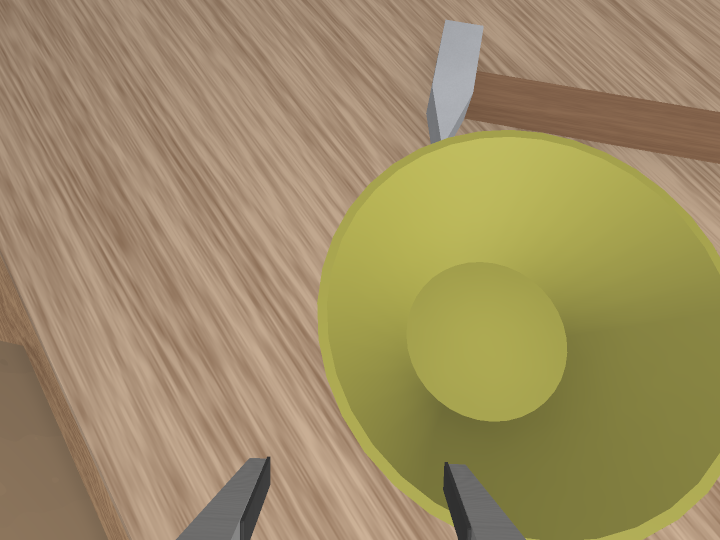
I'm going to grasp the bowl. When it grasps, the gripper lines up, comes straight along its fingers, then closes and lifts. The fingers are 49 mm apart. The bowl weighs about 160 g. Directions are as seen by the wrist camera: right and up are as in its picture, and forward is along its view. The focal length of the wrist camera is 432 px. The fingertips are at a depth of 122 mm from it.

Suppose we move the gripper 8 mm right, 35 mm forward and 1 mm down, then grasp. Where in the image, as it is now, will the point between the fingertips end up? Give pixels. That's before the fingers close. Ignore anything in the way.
(378, 431)

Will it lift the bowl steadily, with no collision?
No
